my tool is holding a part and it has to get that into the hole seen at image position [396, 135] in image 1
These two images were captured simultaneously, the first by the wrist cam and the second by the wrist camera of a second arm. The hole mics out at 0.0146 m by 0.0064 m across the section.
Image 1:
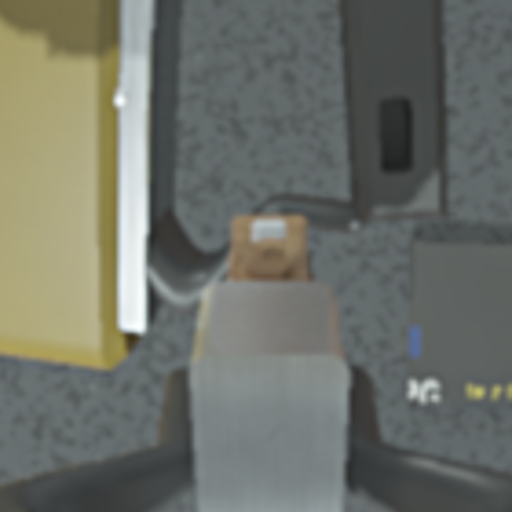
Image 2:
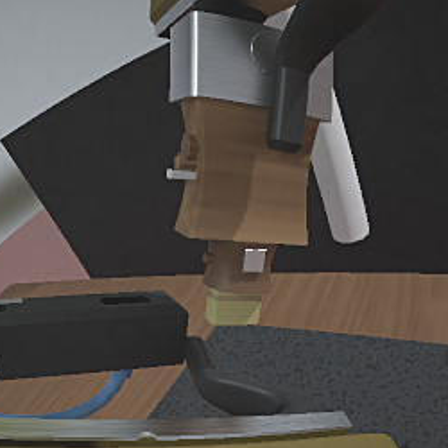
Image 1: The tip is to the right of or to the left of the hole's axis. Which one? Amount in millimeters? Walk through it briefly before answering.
Tip at [270, 257], hole at [396, 135]
Gap along the axis ≈ 1.6 mm
Pushed straight in, it lands at [270, 254]
Its miss has a component of 150.8 px to the left
Scale that way ≈ 5.31 px/mm
Offset = 150.8 / 5.31 = 28.4 mm
Answer: Left, 28.4 mm
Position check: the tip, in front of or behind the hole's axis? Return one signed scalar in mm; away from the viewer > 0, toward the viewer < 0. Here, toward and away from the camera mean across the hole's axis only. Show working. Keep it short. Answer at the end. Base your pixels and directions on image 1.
Image 1: tip at [270, 257], hole at [396, 135]
Image 2: tip at [231, 320], hole at [125, 300]
Let g be the gap along the axis, d the offset away from image 1's camera, and s the offset to the right in image 1
s ≈ -28.4 mm
In image 1 it looks 7.5 mm out along the axis: 0.27 g + 0.91 d + 0.31 s = 7.5
In image 2 it looks -4.1 mm out along the axis: 0.95 g + 0.14 d + 0.28 s = -4.1
Solving: g = 1.5 mm, d = 17.5 mm
Answer: 17.5
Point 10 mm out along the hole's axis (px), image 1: [404, 148]
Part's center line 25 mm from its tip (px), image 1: [270, 315]
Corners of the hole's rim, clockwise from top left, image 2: [99, 298], [145, 295], [152, 302], [104, 305]
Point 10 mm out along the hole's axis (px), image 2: [126, 267]
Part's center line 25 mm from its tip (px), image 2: [243, 225]
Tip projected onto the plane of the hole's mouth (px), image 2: [230, 326]
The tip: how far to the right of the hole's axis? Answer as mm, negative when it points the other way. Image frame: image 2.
30.1
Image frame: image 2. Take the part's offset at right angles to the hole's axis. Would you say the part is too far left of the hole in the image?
No
